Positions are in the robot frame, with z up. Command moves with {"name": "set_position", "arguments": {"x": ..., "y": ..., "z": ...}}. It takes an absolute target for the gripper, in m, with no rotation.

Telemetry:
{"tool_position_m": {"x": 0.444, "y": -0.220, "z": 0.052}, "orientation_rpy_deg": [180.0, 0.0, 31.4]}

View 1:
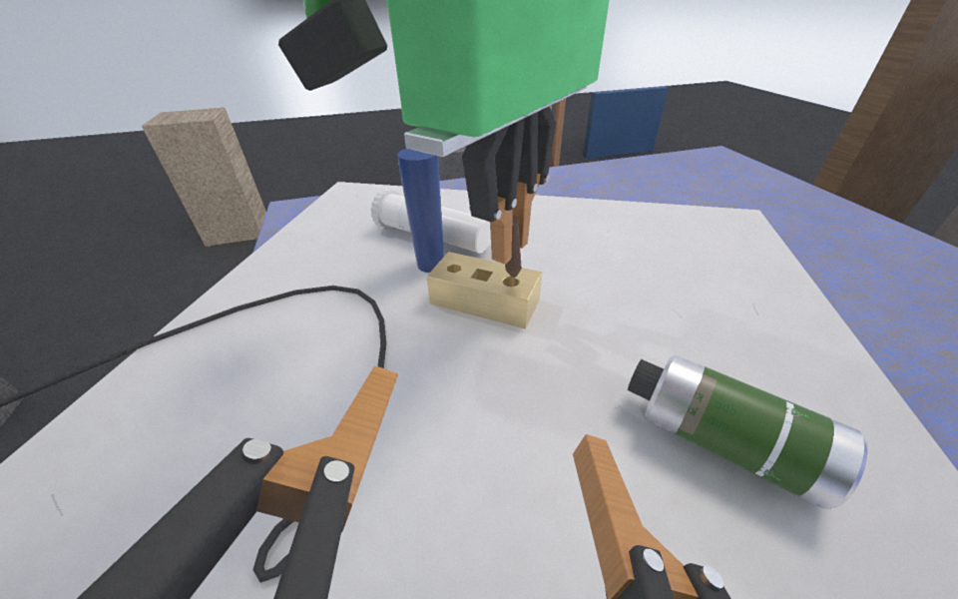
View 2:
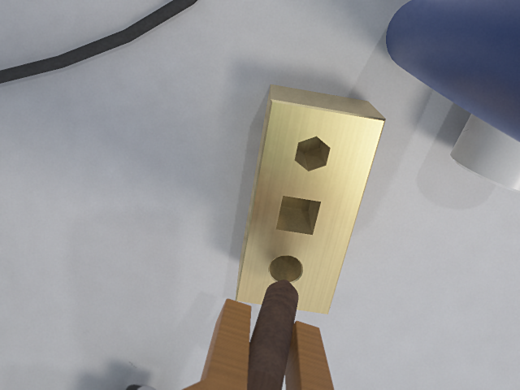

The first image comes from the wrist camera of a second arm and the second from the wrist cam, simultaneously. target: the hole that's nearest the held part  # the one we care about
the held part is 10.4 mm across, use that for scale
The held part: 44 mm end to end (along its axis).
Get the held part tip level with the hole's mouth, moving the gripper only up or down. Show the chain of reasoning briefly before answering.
Now at {"x": 0.444, "y": -0.220, "z": 0.052}
Move by {"x": 0.000, "y": 0.000, "z": -0.006}
x: 0.444 + 0.000 = 0.444
y: -0.220 + 0.000 = -0.220
z: 0.052 - 0.006 = 0.046
So: {"name": "set_position", "arguments": {"x": 0.444, "y": -0.220, "z": 0.046}}
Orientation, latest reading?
[180.0, 0.0, 31.4]
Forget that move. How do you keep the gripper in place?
{"name": "set_position", "arguments": {"x": 0.444, "y": -0.220, "z": 0.052}}
